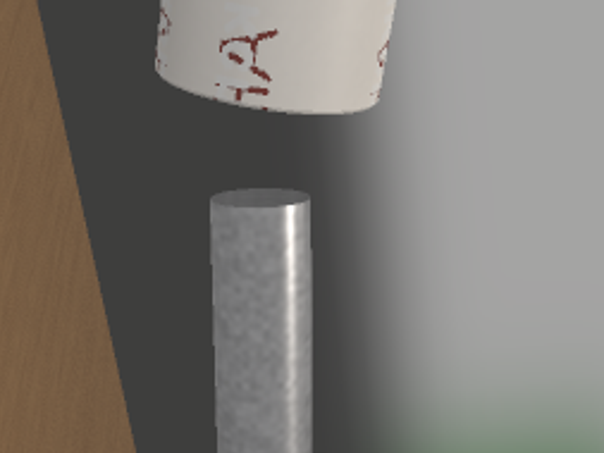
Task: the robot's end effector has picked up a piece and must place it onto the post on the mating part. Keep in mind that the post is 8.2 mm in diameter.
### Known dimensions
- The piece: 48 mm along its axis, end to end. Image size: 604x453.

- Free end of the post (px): [260, 197]
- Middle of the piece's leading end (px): [266, 84]
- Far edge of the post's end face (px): [260, 188]
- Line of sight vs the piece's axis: 78 degrees
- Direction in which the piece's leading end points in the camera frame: [-0.13, 0.86, 0.50]
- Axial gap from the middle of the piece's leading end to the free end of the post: 8.0 mm
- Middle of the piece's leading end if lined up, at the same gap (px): [258, 95]
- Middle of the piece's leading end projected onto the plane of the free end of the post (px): [268, 182]

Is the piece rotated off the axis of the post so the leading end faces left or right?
Left

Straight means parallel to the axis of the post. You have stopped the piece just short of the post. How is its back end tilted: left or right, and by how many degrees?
Right, 9°

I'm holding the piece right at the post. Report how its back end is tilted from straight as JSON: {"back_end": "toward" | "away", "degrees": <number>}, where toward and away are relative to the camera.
{"back_end": "toward", "degrees": 5}

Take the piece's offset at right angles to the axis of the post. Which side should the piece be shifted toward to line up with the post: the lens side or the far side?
the lens side
